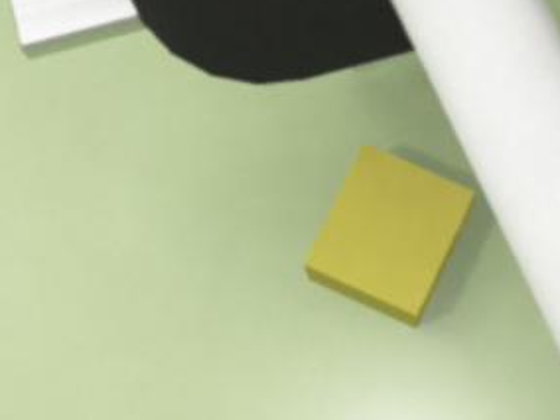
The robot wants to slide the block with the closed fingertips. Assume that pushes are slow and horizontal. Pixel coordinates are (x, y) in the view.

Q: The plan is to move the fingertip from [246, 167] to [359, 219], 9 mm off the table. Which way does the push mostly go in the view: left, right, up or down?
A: right

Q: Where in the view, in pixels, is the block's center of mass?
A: [390, 236]

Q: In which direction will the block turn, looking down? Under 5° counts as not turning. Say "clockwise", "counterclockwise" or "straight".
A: straight
